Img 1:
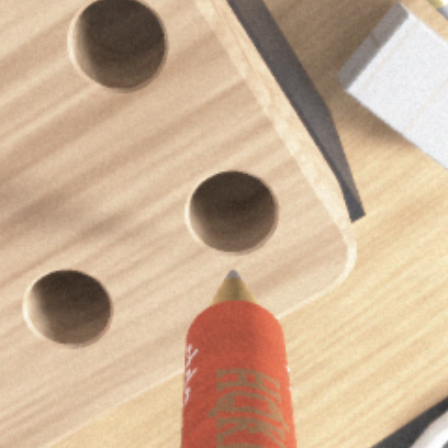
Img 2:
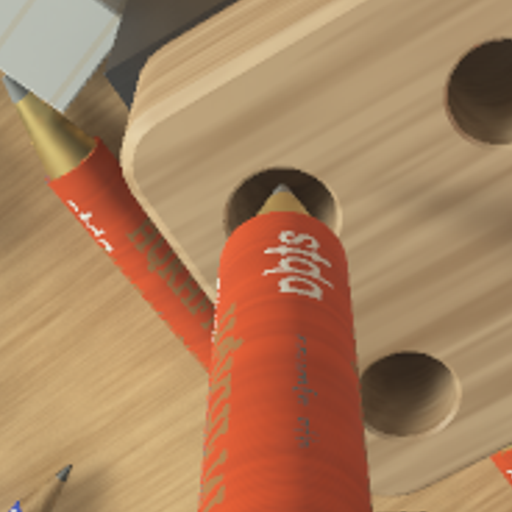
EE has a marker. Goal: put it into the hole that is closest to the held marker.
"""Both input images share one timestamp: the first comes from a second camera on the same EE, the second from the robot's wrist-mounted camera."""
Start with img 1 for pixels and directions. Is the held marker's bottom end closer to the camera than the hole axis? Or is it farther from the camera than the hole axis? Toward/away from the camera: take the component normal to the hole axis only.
Farther
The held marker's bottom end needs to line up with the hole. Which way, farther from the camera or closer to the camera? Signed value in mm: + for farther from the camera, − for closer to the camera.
-8
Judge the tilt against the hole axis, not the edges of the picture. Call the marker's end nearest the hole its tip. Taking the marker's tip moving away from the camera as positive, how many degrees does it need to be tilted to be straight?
2°
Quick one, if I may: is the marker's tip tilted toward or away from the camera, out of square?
Toward
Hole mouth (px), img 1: (232, 213)
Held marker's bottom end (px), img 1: (233, 273)
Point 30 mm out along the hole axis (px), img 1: (233, 285)
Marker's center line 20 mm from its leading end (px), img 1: (234, 330)
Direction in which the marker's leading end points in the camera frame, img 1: [-0.01, -0.43, 0.90]
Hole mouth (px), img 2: (282, 219)
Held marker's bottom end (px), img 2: (282, 190)
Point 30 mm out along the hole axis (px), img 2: (284, 326)
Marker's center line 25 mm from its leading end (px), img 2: (283, 272)
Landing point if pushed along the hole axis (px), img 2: (282, 166)
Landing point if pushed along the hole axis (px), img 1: (232, 255)
